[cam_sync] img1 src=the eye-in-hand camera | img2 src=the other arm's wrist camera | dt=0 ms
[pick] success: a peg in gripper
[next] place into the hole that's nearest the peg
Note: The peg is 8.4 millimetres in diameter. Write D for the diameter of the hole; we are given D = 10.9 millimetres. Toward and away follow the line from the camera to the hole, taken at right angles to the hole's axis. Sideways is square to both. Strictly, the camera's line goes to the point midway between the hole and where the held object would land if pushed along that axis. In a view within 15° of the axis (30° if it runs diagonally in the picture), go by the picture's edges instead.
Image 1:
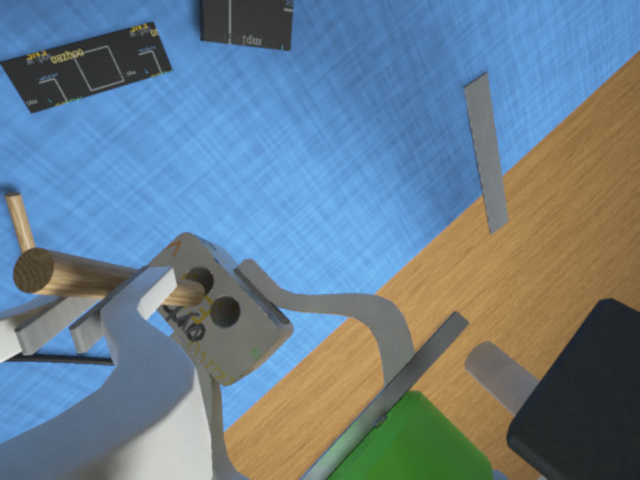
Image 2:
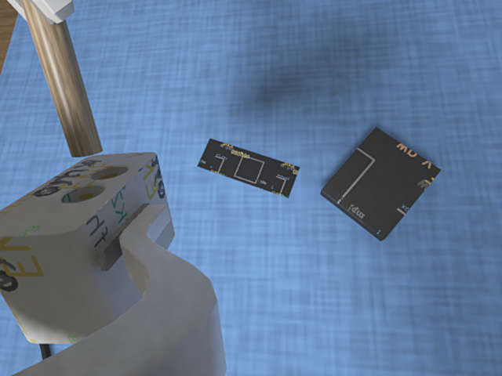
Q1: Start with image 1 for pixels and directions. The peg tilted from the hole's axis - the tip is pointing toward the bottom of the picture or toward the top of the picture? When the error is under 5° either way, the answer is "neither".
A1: neither
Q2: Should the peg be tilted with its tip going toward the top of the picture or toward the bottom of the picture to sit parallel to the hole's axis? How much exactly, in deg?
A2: Up, 1°
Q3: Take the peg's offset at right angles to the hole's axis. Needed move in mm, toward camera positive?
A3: -2.1 mm
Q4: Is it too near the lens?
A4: Yes
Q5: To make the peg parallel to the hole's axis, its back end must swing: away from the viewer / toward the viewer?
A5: Toward
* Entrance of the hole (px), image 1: (198, 282)
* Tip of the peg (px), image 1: (192, 294)
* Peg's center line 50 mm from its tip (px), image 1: (83, 277)
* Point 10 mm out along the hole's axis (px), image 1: (186, 280)
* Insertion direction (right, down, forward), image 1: [0.09, 0.17, 0.98]
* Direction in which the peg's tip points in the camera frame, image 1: [0.15, 0.20, 0.97]
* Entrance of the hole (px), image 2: (109, 172)
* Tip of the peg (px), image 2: (87, 153)
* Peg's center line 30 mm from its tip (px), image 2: (52, 39)
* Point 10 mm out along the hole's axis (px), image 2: (99, 141)
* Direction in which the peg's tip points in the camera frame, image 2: [0.10, 0.93, 0.37]
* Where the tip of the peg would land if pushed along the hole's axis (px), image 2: (95, 177)
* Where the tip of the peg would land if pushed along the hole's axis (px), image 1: (201, 294)
